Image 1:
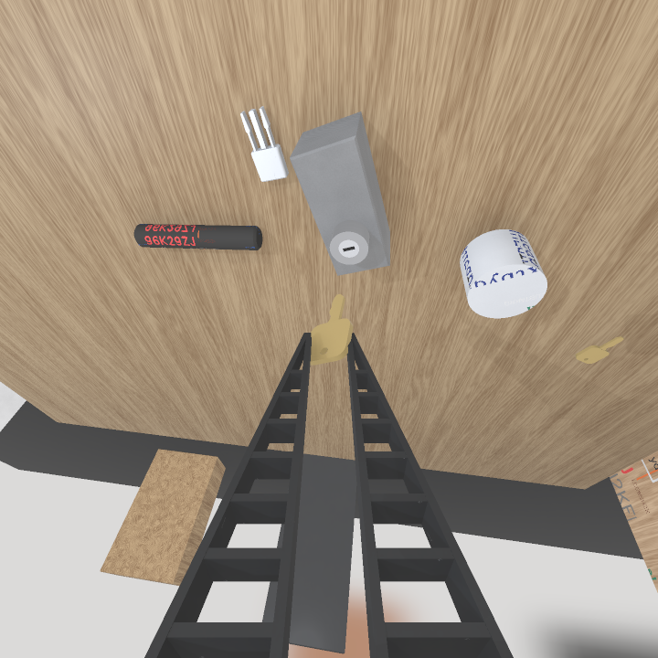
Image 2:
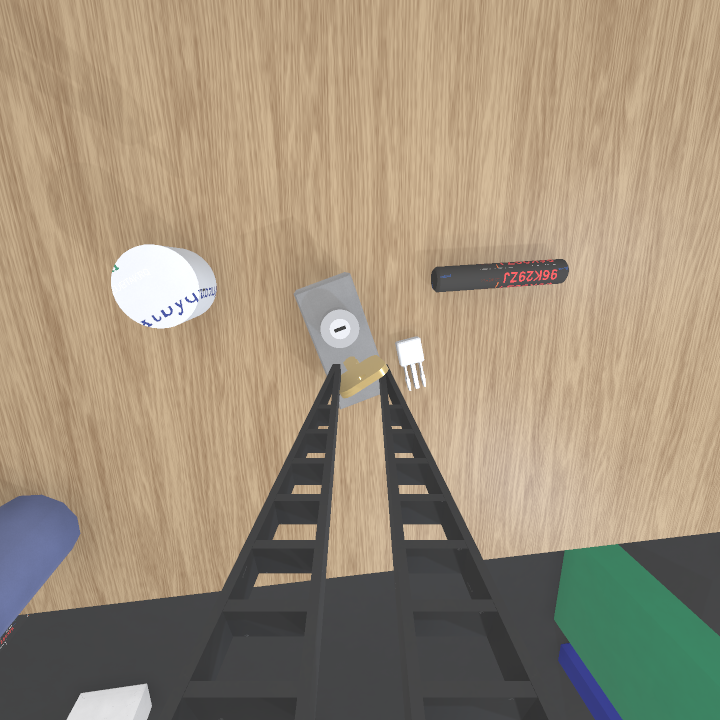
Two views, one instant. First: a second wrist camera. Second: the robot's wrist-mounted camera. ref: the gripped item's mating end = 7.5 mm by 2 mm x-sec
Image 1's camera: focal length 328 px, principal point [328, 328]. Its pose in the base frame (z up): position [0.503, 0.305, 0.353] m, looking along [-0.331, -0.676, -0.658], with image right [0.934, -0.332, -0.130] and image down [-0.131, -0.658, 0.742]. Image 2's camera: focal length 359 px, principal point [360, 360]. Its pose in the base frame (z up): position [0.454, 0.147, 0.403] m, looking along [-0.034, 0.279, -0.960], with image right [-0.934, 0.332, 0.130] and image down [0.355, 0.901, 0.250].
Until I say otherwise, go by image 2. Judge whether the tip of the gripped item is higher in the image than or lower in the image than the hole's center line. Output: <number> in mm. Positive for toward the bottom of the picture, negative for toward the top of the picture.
6.8
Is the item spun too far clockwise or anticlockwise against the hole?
anticlockwise
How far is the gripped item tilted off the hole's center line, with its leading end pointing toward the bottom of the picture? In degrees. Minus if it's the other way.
1.2
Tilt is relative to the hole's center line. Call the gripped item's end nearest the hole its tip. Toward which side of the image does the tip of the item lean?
Left
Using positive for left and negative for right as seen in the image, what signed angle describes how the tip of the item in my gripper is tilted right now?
3.0°
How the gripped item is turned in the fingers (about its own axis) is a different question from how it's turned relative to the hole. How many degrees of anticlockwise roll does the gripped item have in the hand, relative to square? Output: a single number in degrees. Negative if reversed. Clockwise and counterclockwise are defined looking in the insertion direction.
31.0
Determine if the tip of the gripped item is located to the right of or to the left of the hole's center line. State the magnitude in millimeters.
Right, 0.7 mm
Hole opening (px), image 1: [348, 248]
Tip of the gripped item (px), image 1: [339, 295]
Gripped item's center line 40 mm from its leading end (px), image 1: [325, 355]
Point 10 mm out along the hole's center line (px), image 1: [347, 258]
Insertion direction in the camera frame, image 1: [0.13, -0.74, 0.66]
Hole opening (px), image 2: [340, 329]
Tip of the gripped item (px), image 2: [349, 359]
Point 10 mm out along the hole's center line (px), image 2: [341, 331]
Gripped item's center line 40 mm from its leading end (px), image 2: [364, 381]
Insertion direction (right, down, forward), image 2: [-0.13, -0.25, 0.96]
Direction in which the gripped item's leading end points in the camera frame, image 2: [-0.18, -0.23, 0.96]
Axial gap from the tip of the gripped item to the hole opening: 52.8 mm
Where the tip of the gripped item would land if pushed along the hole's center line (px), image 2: [341, 339]
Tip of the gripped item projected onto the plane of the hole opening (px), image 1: [348, 239]
